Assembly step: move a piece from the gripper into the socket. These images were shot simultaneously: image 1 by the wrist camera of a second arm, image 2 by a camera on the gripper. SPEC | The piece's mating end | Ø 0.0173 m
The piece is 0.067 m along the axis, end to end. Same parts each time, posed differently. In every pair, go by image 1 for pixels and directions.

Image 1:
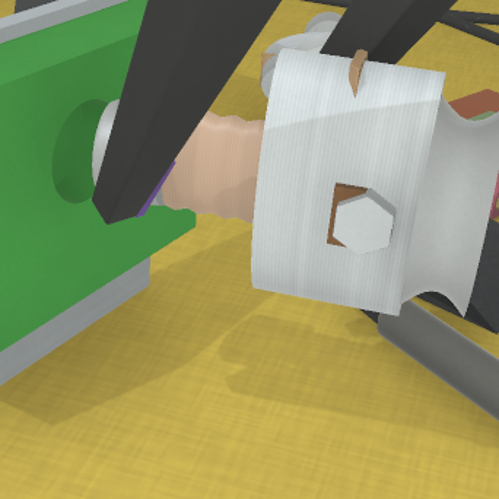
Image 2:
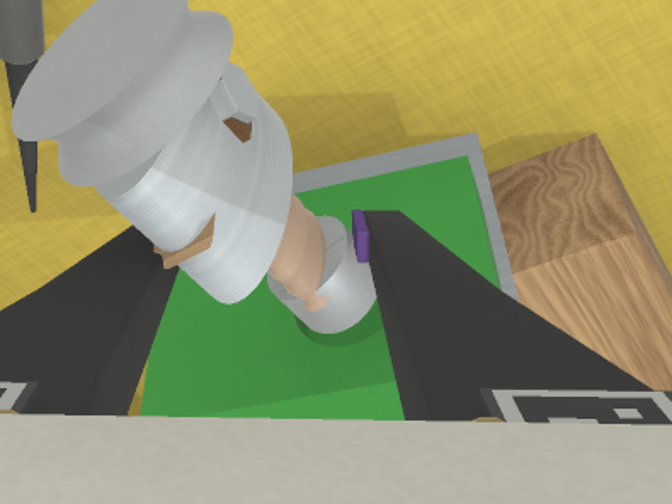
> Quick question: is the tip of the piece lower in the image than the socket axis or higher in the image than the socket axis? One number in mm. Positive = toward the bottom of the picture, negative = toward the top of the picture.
-2.1

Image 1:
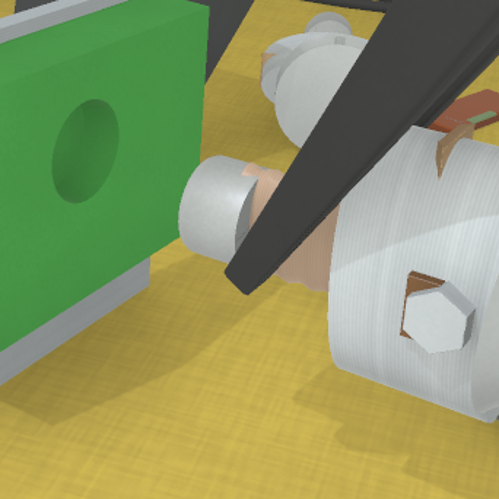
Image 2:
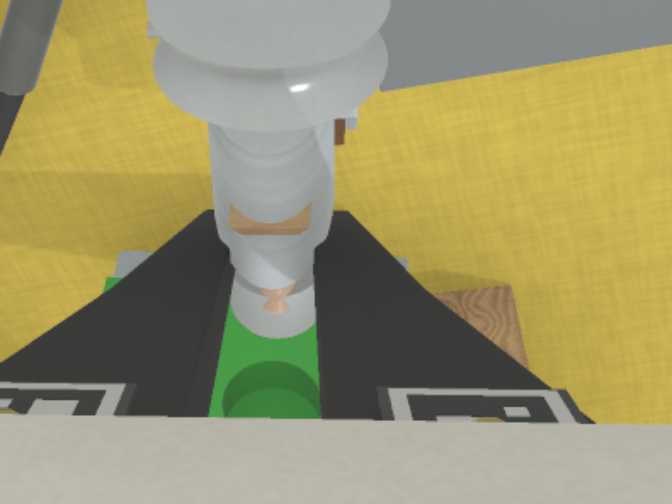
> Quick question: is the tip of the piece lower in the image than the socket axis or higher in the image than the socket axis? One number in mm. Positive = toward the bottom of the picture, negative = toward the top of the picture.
1.7

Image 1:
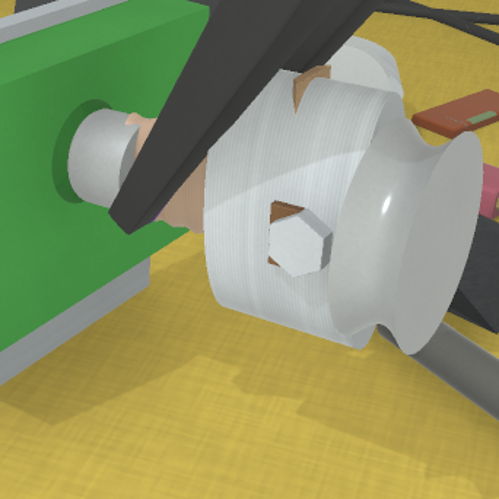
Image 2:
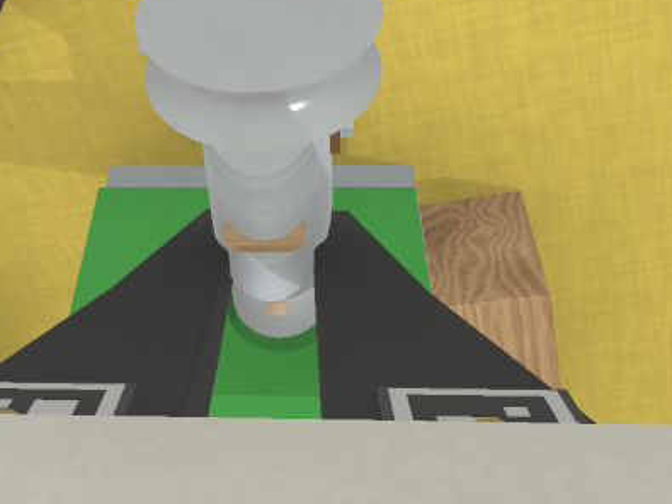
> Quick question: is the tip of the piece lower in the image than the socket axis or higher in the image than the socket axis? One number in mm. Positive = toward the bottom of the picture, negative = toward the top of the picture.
0.0

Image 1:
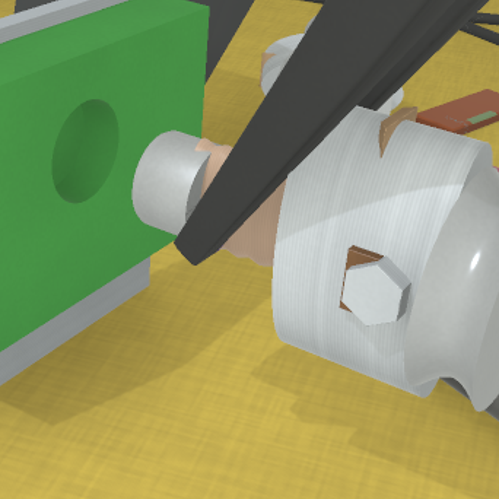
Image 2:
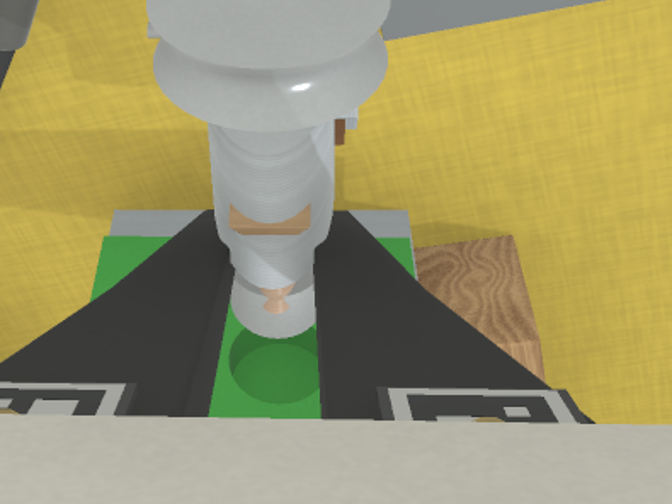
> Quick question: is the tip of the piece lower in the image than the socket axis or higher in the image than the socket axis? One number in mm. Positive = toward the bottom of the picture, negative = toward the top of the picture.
0.0
